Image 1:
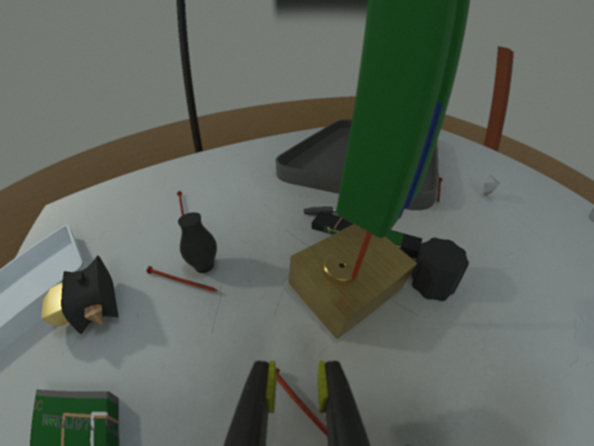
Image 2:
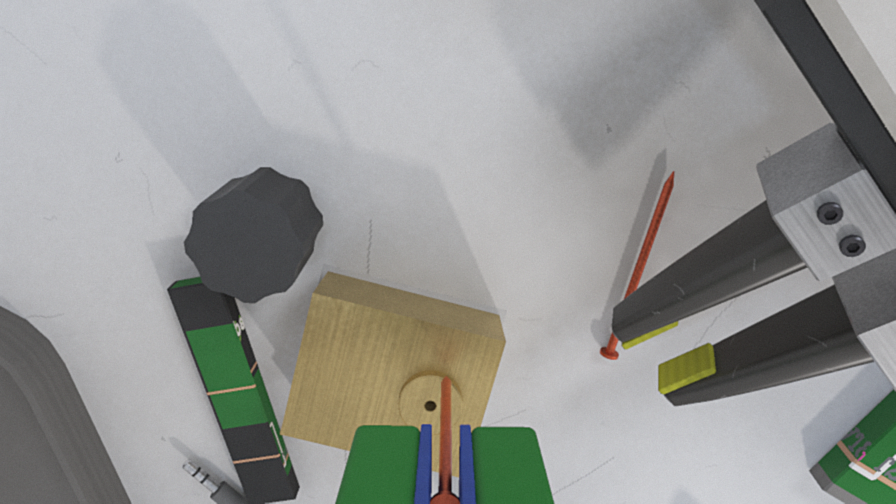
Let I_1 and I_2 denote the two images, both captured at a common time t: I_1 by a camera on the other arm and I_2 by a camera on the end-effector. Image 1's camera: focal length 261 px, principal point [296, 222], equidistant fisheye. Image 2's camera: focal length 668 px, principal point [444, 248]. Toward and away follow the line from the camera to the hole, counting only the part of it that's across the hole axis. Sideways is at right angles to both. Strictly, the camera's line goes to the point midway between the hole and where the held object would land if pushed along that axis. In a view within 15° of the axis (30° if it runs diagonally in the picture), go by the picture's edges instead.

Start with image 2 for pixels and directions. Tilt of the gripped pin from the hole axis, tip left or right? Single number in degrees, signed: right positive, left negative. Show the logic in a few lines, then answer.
Tip at [446, 376]
50 mm back along its center line: [445, 486]
If it were straight, that would be at [446, 485]
The difference has a component of 1.1 px left
At about 5.45 px/mm, that's 1.1 / 5.45 = 0.2 mm
Its tail end leans asin(0.2 / 50) = 0° that way
So: 0
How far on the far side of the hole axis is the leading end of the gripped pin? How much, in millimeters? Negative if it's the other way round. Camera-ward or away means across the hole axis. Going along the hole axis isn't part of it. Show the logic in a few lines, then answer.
Image 2: tip at [446, 376], hole at [430, 406]
Image 1: tip at [352, 280], hole at [342, 265]
Let g be the gap along the axis, d the offset away from image 2's camera, and s the offset to the right in image 2
s ≈ 3.9 mm
In image 2 it looks -7.6 mm out along the axis: 0.43 g + 0.9 d - 0.02 s = -7.6
In image 1 it looks -5.0 mm out along the axis: 0.65 g + 0.28 d - 0.7 s = -5.0
Solving: g = 0.1 mm, d = -8.4 mm
So: -8.4
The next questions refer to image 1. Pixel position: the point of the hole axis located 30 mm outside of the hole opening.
[356, 215]
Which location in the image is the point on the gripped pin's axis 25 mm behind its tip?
[366, 240]
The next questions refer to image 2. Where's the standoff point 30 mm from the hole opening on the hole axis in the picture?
[427, 468]
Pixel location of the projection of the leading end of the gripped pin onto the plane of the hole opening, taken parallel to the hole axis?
[446, 376]
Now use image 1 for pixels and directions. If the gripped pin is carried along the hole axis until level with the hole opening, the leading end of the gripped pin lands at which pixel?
[352, 280]
